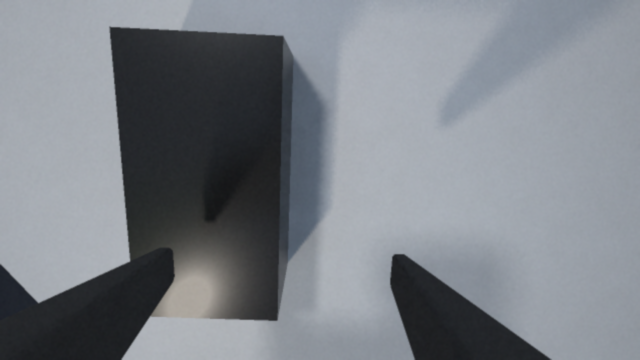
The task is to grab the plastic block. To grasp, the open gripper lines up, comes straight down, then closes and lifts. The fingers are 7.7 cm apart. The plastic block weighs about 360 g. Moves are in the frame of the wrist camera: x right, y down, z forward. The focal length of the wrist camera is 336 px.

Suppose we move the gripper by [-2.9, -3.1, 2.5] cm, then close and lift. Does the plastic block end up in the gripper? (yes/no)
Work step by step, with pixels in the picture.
Open fingertips: [130, 176] and [310, 182]
Their height above the table: 4.3 cm
Way in: clear.
The fingers overlap it by 1.1 cm from their tips.
Width at the pads: 6.1 cm
Once gripped, the pads press on it head-on.
Weight: about 360 g
Center of mass: [221, 174], 0.2 cm horizontally from the middle of where it's gripped
The pads can hold that.
Answer: yes
